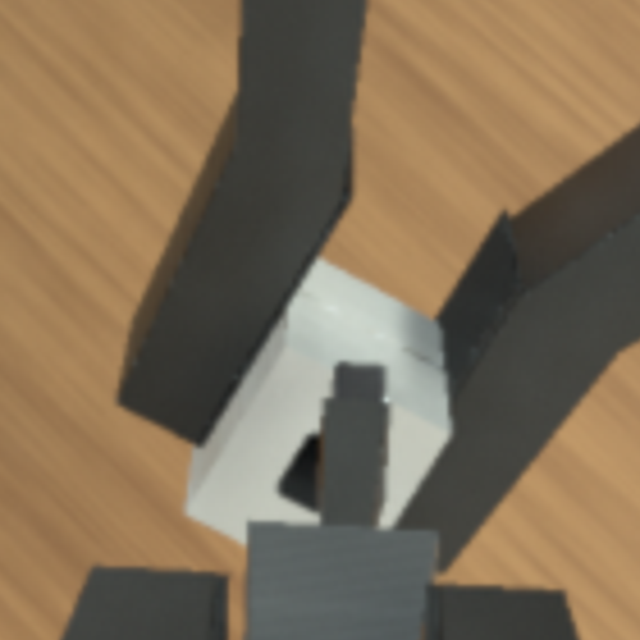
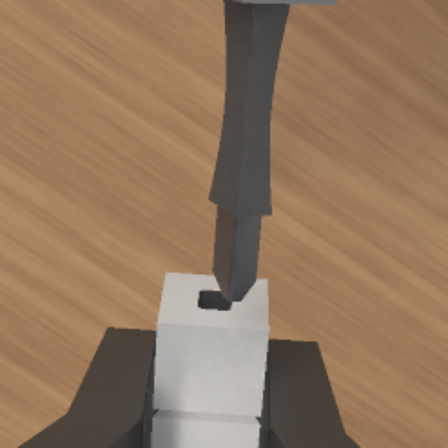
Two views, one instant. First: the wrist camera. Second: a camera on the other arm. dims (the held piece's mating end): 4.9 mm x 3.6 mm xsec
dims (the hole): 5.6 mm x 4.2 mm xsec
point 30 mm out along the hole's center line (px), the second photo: (231, 65)
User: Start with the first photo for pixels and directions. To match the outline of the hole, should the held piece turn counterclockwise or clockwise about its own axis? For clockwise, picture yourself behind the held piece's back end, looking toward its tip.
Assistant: clockwise
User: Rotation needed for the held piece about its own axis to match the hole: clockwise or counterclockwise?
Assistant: clockwise
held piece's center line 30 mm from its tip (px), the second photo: (253, 37)
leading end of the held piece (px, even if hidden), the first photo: (360, 378)
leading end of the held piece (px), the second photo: (232, 298)
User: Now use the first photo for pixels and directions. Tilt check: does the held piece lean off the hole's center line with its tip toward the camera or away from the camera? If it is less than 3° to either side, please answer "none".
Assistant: toward
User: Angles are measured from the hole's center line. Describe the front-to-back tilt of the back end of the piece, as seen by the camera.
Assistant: Leaning away from the camera
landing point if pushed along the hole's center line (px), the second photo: (229, 336)
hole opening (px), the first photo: (316, 473)
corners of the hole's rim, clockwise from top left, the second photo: (199, 289), (232, 291), (231, 311), (197, 308)
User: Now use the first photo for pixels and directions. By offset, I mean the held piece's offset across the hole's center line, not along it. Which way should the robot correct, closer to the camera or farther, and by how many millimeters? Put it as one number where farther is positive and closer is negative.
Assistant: +9.2 mm
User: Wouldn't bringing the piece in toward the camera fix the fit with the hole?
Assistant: No
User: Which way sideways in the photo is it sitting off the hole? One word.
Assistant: right
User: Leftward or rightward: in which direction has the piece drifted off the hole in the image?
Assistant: Rightward
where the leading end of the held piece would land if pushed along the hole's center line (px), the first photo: (359, 352)
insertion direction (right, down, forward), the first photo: [0.00, -0.37, 0.93]
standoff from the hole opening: 5.0 mm
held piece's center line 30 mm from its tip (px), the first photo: (340, 598)
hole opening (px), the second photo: (215, 300)
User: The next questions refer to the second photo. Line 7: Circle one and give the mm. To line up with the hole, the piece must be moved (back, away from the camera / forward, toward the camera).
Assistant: Back, away from the camera, 9.5 mm
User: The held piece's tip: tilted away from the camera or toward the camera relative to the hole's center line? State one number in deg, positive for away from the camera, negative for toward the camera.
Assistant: -5
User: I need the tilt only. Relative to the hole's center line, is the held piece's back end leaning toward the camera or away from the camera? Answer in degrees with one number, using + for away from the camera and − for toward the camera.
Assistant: 5
